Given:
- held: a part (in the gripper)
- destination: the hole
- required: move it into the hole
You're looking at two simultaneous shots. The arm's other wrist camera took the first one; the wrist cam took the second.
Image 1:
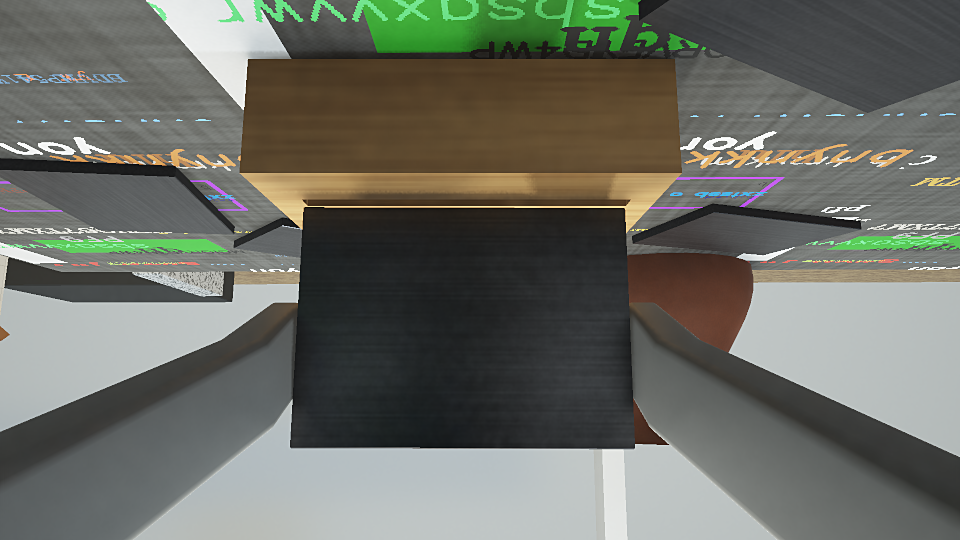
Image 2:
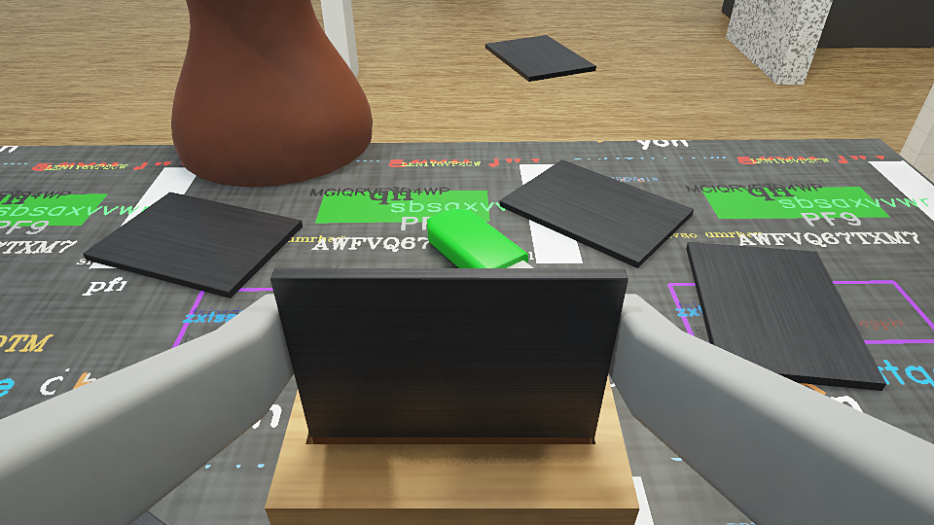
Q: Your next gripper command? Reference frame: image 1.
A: It's lined up and straight, so push it straight in.
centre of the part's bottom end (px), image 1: [464, 209]
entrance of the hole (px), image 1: [466, 202]
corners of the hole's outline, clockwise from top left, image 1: [301, 199], [631, 199], [626, 206], [307, 206]
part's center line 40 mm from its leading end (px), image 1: [462, 414]
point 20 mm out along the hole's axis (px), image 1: [466, 301]
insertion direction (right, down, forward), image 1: [0.00, -0.98, 0.19]
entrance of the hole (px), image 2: [450, 435]
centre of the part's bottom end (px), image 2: [452, 432]
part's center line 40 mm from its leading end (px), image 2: [450, 298]
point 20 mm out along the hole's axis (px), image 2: [449, 376]
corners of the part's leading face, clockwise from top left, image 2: [312, 426], [592, 426], [594, 438], [310, 437]
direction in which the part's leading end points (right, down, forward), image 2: [0.00, 0.79, 0.61]
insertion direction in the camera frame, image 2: [0.00, 0.79, 0.61]
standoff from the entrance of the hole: 0.1 cm
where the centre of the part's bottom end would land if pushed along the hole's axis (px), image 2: [452, 436]
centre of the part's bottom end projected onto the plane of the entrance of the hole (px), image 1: [464, 202]
